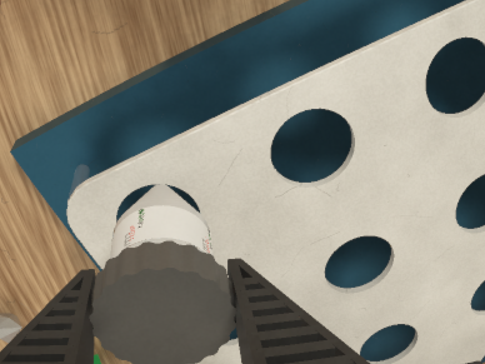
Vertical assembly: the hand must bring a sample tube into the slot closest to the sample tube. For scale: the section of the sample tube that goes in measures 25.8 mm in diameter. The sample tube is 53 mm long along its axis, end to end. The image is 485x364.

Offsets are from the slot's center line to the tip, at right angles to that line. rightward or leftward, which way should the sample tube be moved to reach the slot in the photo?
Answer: leftward
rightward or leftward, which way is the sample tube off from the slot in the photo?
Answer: rightward
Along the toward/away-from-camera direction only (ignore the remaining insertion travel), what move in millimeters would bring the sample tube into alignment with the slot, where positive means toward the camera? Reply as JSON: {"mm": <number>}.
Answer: {"mm": -10.1}
